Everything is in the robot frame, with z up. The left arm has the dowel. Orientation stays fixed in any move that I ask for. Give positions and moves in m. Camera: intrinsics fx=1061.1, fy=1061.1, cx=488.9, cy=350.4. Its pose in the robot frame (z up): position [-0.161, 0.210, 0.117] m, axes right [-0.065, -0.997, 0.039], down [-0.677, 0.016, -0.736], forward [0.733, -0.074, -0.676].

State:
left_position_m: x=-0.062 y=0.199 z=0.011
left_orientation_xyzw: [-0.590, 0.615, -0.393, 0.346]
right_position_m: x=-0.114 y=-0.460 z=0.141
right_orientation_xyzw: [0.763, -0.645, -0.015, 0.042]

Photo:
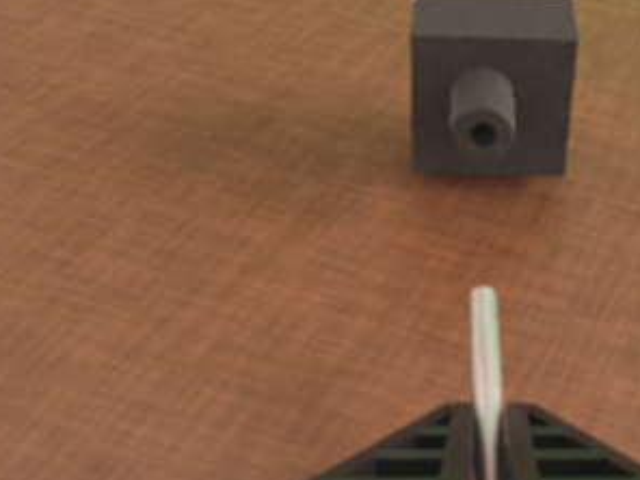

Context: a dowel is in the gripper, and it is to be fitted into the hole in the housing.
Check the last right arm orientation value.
[0.763, -0.645, -0.015, 0.042]
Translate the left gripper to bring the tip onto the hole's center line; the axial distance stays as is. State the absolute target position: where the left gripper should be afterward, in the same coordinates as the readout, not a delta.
x=-0.062 y=0.199 z=0.017
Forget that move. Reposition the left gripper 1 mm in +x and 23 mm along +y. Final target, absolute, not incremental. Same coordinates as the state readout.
x=-0.061 y=0.222 z=0.011
